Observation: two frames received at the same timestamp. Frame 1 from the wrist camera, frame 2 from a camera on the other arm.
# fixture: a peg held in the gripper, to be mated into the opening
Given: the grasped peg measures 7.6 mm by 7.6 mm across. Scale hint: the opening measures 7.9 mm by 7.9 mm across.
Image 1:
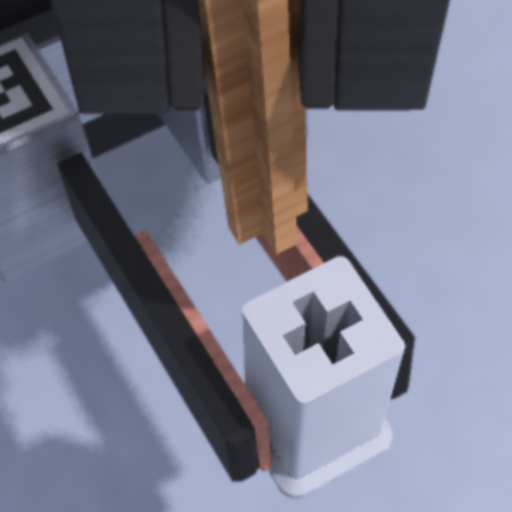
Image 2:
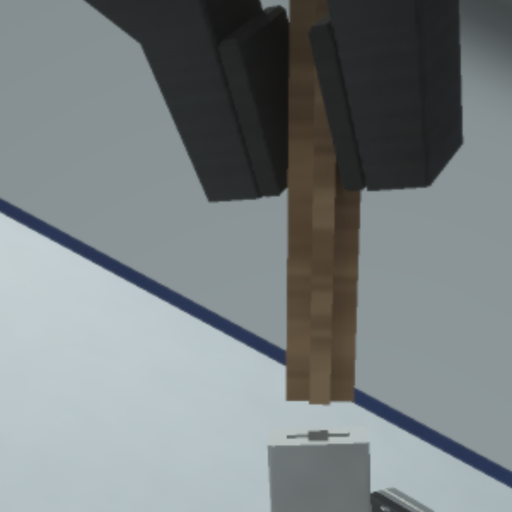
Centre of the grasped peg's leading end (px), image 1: (268, 219)
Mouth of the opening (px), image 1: (322, 327)
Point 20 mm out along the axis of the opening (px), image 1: (335, 223)
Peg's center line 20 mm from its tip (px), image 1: (257, 97)
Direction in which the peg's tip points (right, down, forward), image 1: [0.05, 0.38, 0.92]
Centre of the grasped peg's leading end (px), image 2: (320, 400)
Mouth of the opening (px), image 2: (318, 435)
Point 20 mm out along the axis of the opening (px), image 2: (312, 267)
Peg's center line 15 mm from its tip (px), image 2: (323, 259)
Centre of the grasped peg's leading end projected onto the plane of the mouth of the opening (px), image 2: (321, 451)
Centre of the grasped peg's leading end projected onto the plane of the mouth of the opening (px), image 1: (267, 248)
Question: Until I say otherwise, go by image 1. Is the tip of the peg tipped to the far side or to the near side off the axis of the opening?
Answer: Far side
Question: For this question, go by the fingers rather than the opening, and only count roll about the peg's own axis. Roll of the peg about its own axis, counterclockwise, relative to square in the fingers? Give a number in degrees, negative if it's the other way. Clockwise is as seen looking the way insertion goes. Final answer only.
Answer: 28
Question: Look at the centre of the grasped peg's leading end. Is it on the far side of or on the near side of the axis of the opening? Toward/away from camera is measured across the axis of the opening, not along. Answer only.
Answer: Far side
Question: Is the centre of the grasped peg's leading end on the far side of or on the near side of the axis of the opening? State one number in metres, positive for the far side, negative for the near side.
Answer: 0.0086
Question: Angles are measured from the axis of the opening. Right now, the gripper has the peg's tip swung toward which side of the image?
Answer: Right
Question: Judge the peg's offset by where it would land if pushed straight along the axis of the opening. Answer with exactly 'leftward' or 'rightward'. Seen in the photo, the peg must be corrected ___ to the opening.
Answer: rightward
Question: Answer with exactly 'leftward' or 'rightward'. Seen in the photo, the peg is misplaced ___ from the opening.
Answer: leftward
